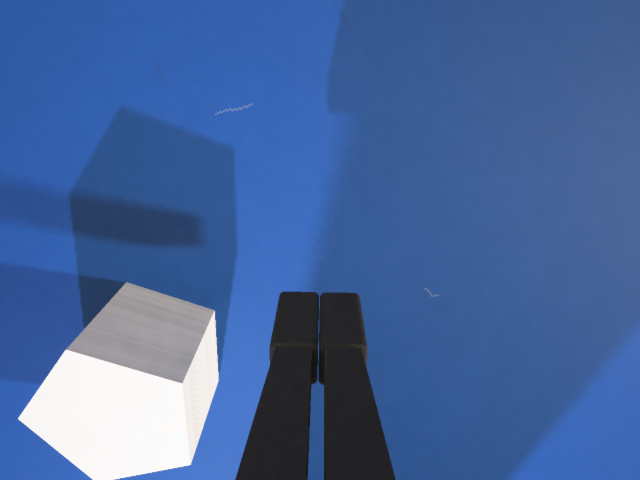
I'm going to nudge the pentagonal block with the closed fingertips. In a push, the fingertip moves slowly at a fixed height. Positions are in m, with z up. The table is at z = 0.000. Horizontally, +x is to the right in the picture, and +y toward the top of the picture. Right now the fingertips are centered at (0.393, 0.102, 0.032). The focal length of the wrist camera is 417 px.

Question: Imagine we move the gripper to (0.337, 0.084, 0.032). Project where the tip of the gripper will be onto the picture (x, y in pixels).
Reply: (117, 363)

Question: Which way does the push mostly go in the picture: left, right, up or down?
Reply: left

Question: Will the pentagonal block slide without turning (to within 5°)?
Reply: No.
